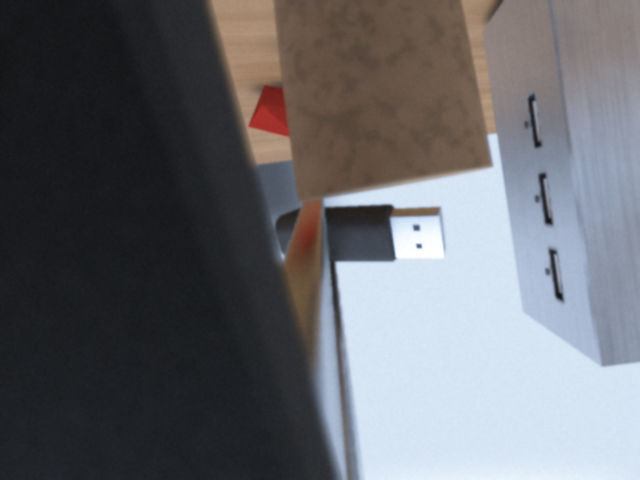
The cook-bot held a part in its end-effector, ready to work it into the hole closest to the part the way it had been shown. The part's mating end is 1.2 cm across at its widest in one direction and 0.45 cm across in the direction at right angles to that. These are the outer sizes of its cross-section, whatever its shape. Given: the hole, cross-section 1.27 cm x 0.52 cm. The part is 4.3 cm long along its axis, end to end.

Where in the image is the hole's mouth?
(545, 198)
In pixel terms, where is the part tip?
(442, 232)
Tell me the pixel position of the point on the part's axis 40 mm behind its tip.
(293, 234)
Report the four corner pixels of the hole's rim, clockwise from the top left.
(538, 173), (545, 172), (553, 225), (545, 224)
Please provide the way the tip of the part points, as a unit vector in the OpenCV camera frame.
[0.92, -0.01, -0.38]
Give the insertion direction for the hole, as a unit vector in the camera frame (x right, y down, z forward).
[0.98, -0.16, -0.10]
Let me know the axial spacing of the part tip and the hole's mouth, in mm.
25.8 mm
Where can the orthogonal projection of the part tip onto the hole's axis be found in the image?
(438, 216)
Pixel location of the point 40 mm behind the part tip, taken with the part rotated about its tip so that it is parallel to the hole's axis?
(282, 258)
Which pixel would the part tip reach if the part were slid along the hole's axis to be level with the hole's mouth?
(552, 214)
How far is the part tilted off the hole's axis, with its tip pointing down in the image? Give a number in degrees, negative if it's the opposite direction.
8
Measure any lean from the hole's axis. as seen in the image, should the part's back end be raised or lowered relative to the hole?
it should be lowered.
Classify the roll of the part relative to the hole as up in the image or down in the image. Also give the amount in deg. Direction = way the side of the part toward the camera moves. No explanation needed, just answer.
down, 26 degrees
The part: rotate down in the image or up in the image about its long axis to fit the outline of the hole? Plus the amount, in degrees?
up, 26 degrees
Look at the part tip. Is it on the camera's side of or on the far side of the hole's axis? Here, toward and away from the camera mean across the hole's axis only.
camera's side
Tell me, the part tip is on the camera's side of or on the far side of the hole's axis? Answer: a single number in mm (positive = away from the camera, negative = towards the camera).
-2.8
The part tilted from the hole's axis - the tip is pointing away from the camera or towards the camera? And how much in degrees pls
towards, 17 degrees
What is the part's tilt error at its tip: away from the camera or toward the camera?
The tip is off by 17° toward the camera.
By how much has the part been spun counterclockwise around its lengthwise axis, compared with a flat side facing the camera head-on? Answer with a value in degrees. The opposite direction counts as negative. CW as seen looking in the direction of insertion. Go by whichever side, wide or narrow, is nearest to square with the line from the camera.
-31
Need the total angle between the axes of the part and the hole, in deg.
19 degrees
